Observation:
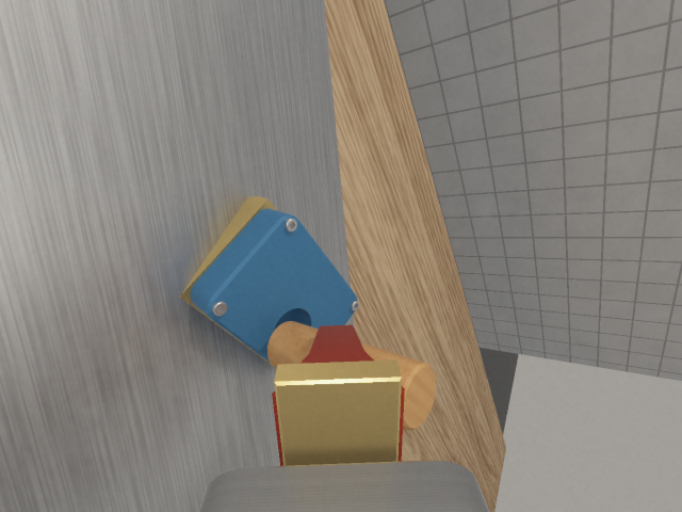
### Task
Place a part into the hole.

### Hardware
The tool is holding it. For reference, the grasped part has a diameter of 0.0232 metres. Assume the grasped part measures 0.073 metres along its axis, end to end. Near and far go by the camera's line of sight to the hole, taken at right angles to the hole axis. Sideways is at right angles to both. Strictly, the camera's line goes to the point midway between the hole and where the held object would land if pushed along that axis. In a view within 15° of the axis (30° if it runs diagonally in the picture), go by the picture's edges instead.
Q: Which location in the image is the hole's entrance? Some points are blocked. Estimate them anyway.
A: [292, 330]

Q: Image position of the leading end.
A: [285, 344]

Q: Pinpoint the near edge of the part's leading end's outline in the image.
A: [271, 335]

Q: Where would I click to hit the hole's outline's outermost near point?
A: [278, 320]

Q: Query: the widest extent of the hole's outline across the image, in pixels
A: 49

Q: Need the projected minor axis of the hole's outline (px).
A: 34

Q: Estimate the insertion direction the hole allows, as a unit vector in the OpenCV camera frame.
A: [-0.67, -0.26, 0.69]

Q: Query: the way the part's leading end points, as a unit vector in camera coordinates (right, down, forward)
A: [-0.73, -0.09, 0.68]

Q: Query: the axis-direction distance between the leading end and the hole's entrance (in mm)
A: 7.9

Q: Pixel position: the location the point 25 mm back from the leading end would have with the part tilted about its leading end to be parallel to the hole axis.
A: [319, 368]

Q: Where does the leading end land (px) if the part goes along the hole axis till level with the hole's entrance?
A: [276, 338]

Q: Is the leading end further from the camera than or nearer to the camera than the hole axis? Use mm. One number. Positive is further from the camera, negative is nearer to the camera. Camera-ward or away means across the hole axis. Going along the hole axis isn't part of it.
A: -6.7

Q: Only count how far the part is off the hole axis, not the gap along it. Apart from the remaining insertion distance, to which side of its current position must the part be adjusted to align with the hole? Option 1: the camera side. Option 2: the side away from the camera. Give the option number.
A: 2

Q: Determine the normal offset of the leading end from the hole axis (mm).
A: 9.9
